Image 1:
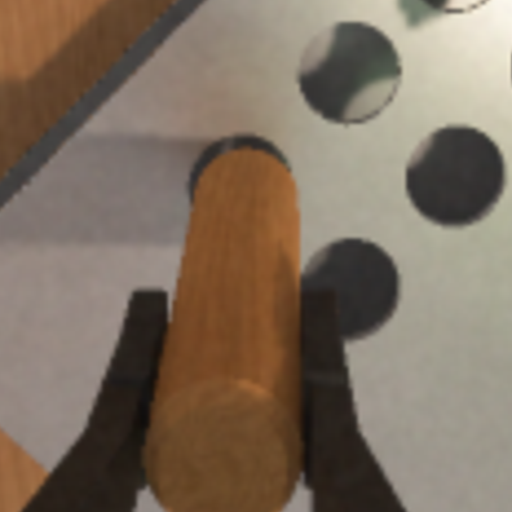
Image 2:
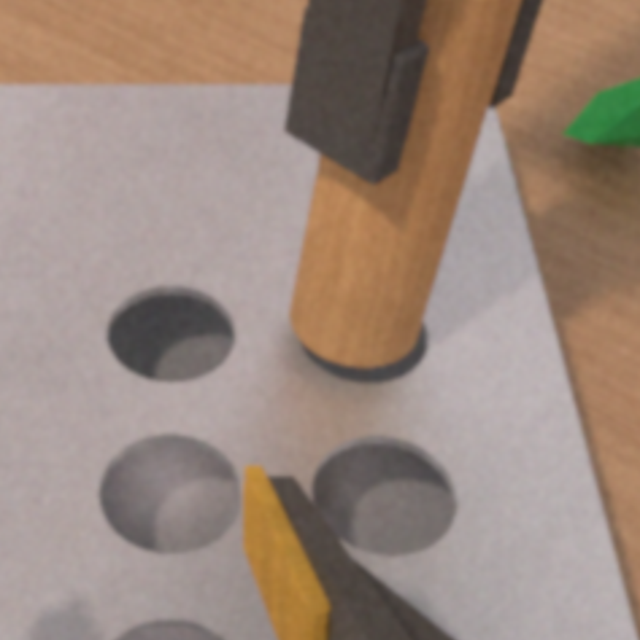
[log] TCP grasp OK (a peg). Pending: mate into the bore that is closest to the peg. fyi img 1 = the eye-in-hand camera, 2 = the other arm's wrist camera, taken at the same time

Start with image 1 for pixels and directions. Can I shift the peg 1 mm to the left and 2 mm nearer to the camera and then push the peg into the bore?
No. Swing the peg's tail end 5° to the right, pivoting on its tip. Then make that move, and guide it straight in.
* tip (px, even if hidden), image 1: (246, 196)
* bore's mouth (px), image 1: (240, 186)
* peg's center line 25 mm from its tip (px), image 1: (240, 268)
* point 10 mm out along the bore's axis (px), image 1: (242, 212)
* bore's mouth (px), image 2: (363, 333)
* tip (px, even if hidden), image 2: (351, 328)
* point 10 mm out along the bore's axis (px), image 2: (370, 292)
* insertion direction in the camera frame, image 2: [0.02, 0.65, 0.76]
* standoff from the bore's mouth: 1 mm
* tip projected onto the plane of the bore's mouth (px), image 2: (351, 332)
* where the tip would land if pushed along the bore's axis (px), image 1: (246, 193)
